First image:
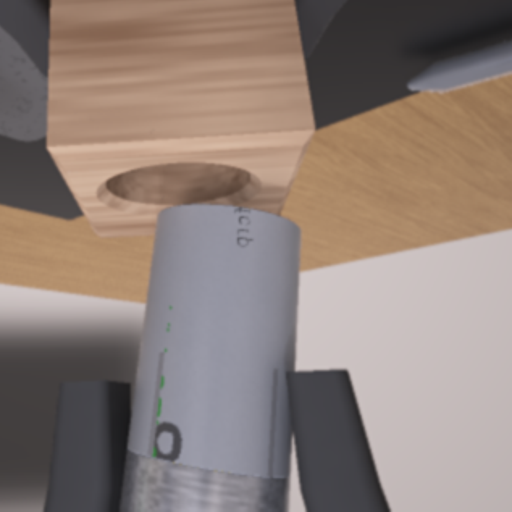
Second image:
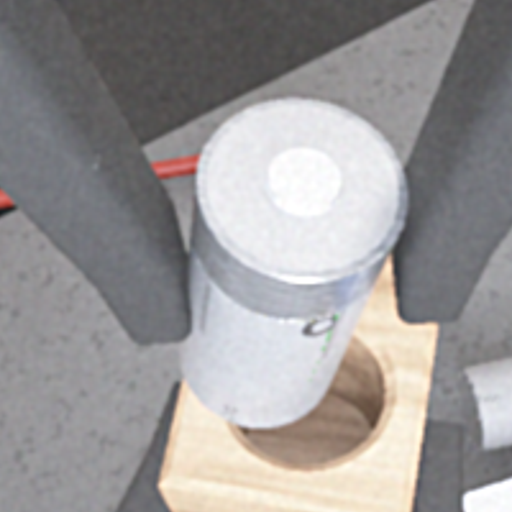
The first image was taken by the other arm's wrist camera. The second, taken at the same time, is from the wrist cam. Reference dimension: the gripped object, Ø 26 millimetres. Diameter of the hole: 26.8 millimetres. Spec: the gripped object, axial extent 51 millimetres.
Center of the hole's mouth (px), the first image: x=178, y=192
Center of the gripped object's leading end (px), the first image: x=227, y=223
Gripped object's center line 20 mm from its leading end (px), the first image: x=218, y=337
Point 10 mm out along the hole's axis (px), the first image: x=181, y=245
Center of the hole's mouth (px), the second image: x=306, y=387
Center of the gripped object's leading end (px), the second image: x=256, y=355
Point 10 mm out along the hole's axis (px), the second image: x=305, y=362
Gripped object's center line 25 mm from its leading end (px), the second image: x=276, y=284
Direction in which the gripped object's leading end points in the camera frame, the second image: [-0.07, 0.35, 0.93]
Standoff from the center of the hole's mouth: 5.9 mm
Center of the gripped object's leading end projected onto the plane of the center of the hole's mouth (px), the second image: x=259, y=369
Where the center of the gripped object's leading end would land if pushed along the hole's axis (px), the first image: x=225, y=192

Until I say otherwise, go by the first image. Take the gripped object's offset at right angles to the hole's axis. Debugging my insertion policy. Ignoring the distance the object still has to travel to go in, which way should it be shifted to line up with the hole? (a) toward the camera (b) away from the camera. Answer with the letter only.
a

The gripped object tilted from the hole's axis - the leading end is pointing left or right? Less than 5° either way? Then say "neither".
Right

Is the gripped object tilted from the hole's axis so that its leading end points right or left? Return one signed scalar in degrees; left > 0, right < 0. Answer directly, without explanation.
-10.0

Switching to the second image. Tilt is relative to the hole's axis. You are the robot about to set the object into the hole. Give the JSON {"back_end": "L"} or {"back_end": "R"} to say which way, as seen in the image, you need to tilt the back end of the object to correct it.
{"back_end": "L"}

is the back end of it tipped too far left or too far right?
right

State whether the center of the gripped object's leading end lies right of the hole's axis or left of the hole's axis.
Left

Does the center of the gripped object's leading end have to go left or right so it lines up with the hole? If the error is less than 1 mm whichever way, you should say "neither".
Right
